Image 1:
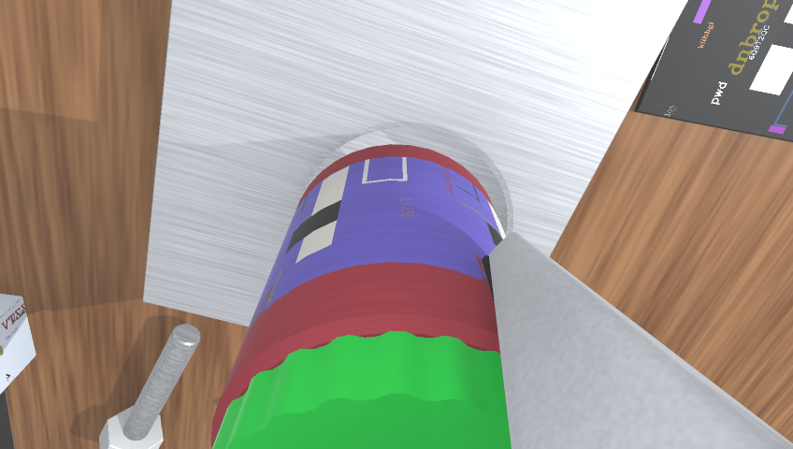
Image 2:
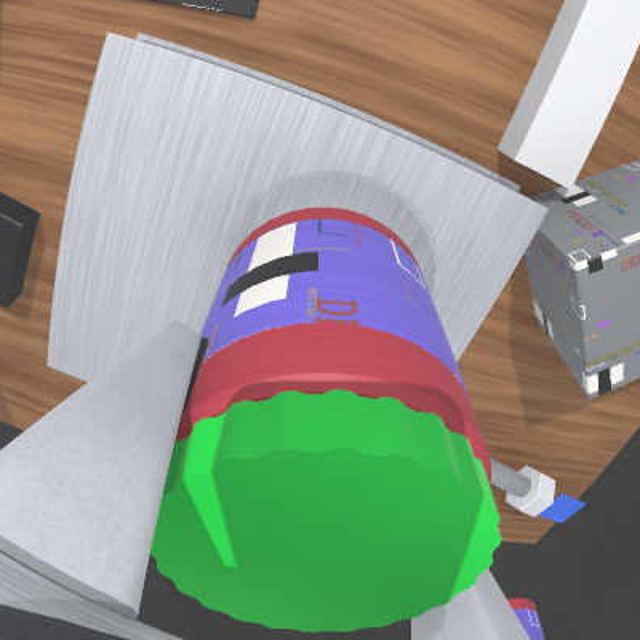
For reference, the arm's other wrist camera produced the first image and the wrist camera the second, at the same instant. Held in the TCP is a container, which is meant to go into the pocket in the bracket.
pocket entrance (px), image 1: [403, 229]
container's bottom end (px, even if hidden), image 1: [395, 239]
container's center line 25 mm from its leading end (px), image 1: [395, 283]
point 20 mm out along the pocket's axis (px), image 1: [404, 259]
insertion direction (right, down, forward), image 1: [0.00, -0.47, 0.88]
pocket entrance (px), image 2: [330, 279]
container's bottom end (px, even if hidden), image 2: [323, 302]
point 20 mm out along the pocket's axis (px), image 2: [331, 308]
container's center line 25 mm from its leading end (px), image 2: [323, 345]
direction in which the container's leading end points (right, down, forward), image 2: [0.00, -0.47, 0.88]
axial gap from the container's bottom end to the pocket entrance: 11.3 mm
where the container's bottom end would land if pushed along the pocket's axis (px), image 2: [323, 286]
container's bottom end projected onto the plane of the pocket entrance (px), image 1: [395, 223]
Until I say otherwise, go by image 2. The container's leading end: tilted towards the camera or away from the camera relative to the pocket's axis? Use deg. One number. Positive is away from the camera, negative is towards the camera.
0
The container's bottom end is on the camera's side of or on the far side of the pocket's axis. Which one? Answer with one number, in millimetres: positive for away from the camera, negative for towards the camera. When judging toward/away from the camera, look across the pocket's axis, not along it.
2.5
